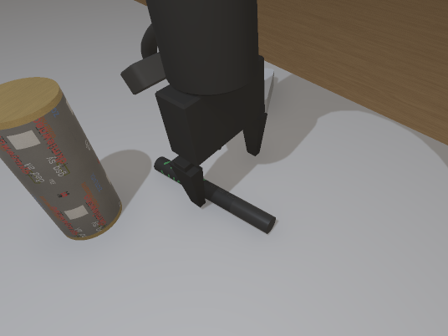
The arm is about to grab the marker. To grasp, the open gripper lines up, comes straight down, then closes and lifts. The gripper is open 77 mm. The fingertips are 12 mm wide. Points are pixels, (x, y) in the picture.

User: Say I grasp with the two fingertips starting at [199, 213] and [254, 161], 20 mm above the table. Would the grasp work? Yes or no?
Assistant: No
